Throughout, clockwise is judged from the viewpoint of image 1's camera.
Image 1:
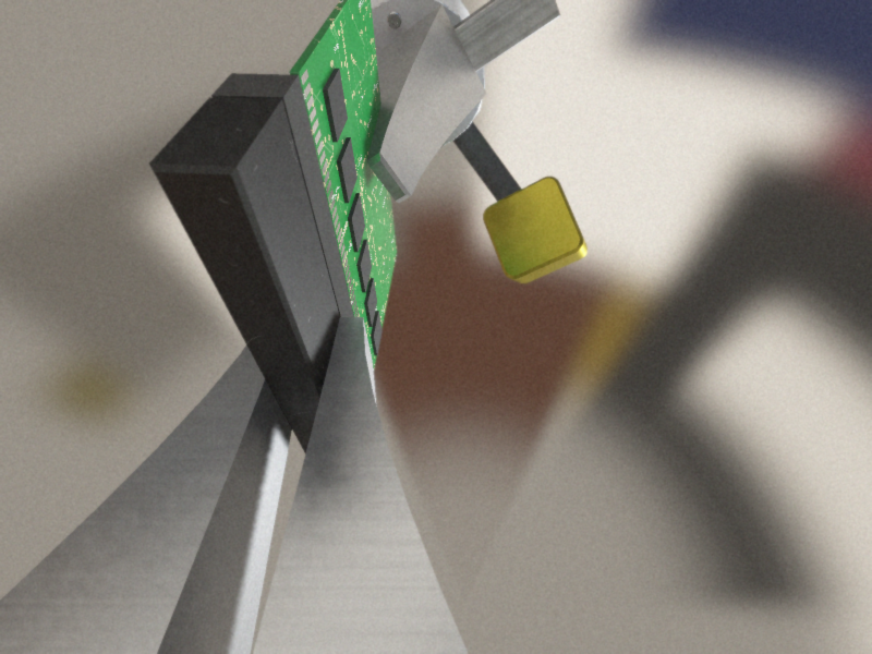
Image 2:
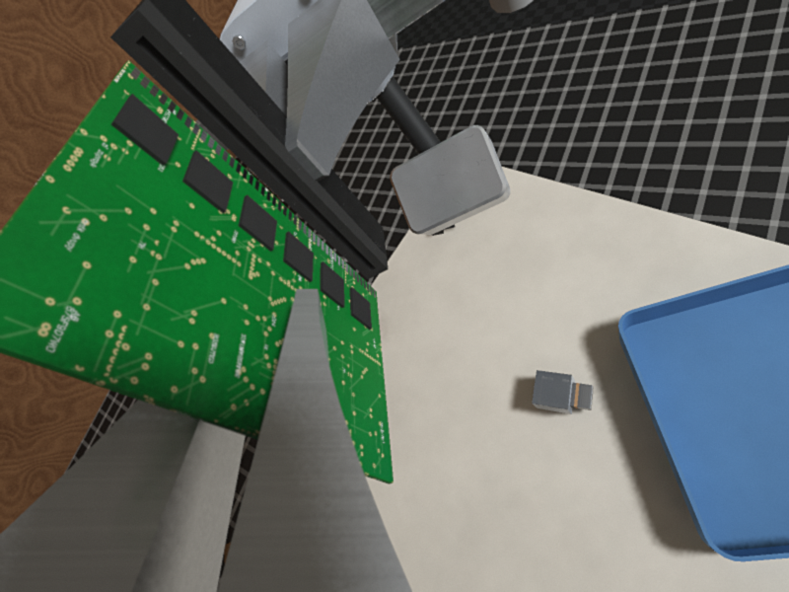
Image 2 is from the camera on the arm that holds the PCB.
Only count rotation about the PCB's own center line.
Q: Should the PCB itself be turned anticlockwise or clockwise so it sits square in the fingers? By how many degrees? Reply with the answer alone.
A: 31° anticlockwise

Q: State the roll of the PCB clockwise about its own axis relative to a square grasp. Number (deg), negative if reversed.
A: +31
